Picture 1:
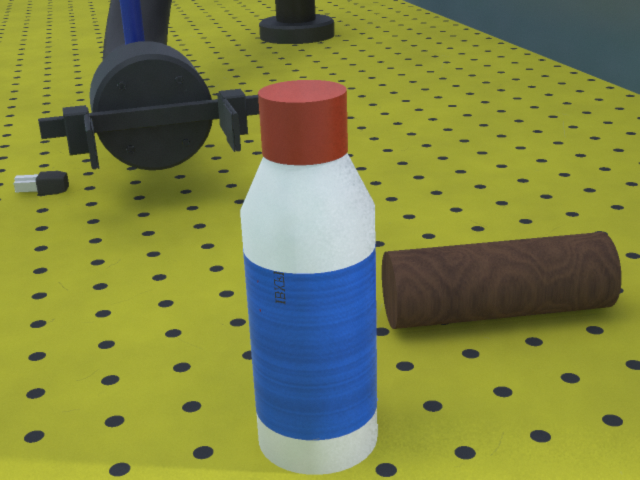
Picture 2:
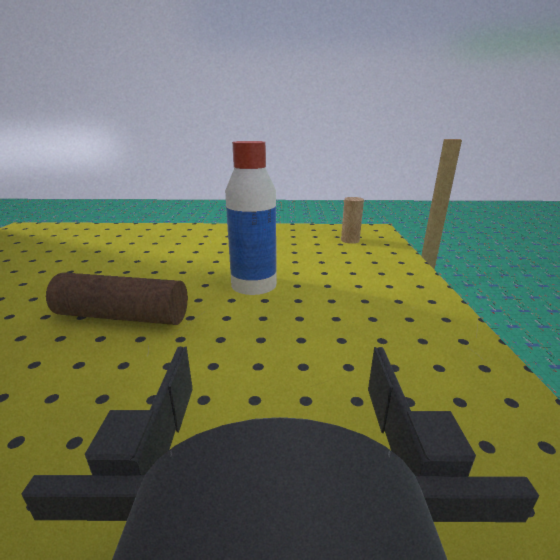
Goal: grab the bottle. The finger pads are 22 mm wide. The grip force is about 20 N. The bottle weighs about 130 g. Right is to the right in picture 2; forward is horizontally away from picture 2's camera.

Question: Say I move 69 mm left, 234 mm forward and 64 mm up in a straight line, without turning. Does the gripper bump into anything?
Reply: Yes
